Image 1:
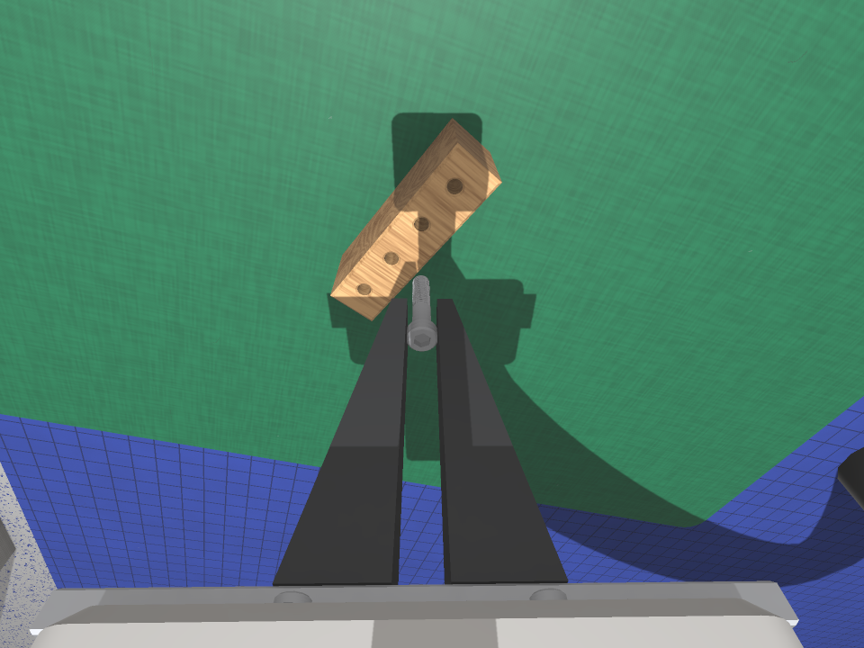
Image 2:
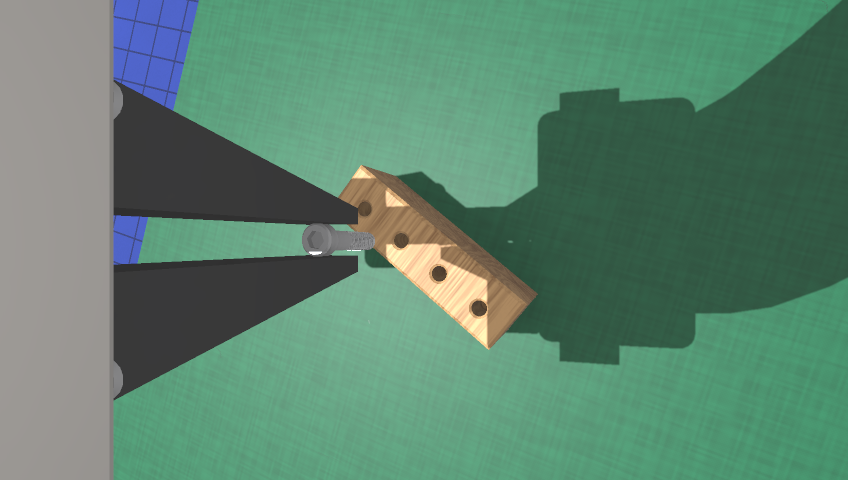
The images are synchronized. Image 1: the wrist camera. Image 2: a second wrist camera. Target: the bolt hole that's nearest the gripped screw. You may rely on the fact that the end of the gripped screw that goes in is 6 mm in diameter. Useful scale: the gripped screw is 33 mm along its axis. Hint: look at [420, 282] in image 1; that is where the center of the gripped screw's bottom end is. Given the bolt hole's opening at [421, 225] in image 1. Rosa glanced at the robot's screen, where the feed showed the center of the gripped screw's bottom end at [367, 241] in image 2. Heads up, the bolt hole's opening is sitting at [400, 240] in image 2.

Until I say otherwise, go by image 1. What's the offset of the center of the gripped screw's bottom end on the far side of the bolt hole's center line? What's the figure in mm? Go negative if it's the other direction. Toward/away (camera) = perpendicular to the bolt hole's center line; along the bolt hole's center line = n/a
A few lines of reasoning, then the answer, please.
Image 1: leading end at [420, 282], bolt hole at [421, 225]
Image 2: leading end at [367, 241], bolt hole at [400, 240]
Let g be the gap along the axis, d the offset away from image 1's camera, and s the offset to the right in image 1
s ≈ -0.1 mm
In image 1 it looks 19.6 mm out along the axis: 0.42 g + 0.91 d = 19.6
In image 2 it looks 10.9 mm out along the axis: 0.36 g - 0.93 d - 0.01 s = 10.9
Solving: g = 39.2 mm, d = 3.5 mm
Final answer: 3.5

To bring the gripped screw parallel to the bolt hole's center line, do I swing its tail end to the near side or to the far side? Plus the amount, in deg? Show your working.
Leading end at [420, 282]
30 mm back along its center line: [422, 334]
If it were straight, that would be at [420, 335]
The difference has a component of 1.3 px to the near side
At about 2.61 px/mm, that's 1.3 / 2.61 = 0.5 mm
Its tail end leans asin(0.5 / 30) = 1° that way, so its leading end points to the far side
Final answer: far side, 1 degree

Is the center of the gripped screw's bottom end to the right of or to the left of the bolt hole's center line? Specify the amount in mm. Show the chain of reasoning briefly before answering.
Leading end at [420, 282], bolt hole at [421, 225]
Gap along the axis ≈ 39.4 mm
Pushed straight in, it lands at [421, 232]
Its miss has a component of 0.3 px left
Scale that way ≈ 2.38 px/mm
Offset = 0.3 / 2.38 = 0.1 mm
Final answer: left, 0.1 mm

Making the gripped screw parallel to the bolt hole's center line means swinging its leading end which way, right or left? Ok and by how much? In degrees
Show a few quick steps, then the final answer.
Leading end at [420, 282]
30 mm back along its center line: [422, 334]
If it were straight, that would be at [420, 335]
The difference has a component of 1.4 px right
At about 3.35 px/mm, that's 1.4 / 3.35 = 0.4 mm
Its tail end leans asin(0.4 / 30) = 1° that way, so its leading end points left
Final answer: right, 1 degree
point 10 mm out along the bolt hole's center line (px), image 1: [421, 236]
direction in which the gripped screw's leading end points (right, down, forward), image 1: [-0.03, -0.59, 0.80]
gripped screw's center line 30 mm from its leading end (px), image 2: [320, 240]
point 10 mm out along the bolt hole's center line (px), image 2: [391, 240]
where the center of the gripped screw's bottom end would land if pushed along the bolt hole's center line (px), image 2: [408, 241]

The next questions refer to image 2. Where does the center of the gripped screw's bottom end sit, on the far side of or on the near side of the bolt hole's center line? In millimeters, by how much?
near side, 3.3 mm

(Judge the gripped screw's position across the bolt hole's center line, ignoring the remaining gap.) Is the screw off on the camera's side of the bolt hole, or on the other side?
the camera's side
